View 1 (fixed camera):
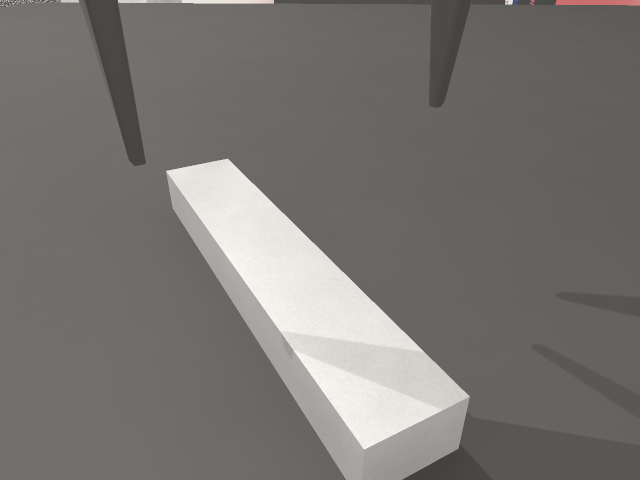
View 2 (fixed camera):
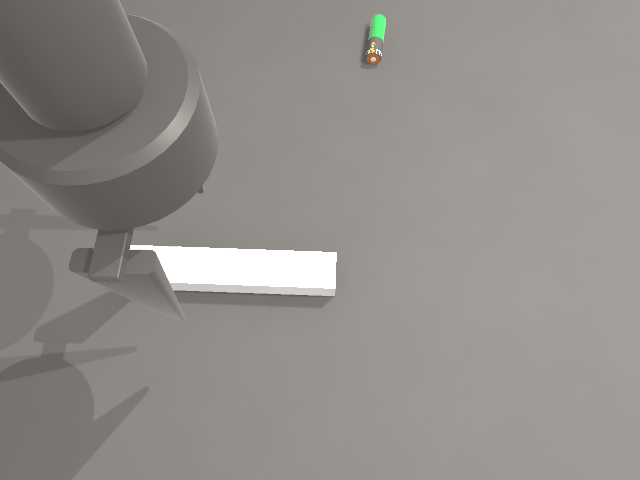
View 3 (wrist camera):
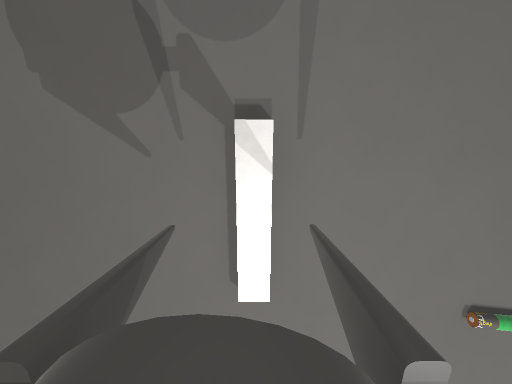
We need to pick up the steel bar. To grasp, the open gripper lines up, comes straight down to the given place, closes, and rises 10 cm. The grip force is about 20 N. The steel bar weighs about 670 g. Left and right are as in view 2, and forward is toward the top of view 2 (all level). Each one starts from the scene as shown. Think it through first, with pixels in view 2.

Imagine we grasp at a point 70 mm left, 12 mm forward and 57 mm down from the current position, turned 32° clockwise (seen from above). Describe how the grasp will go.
Open fingertips: [80, 311] and [158, 223]
Their height above the table: 6 mm
Way in: clear.
The fingers overlap it by 13 mm from their tips.
They only catch its edge, so the first finger pushes it aside.
Answer: A finger catches its edge, and pushes it aside.

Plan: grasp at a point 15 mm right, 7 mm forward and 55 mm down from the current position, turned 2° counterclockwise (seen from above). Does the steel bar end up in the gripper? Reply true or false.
Open fingertips: [233, 219] and [226, 326]
Their height above the table: 8 mm
Way in: clear.
The fingers overlap it by 11 mm from their tips.
Width at the pads: 28 mm
Once gripped, the pads press on it head-on.
Weight: about 670 g
Center of mass: [229, 270], 1 mm horizontally from the middle of where it's gripped
The pads can hold that.
Answer: true
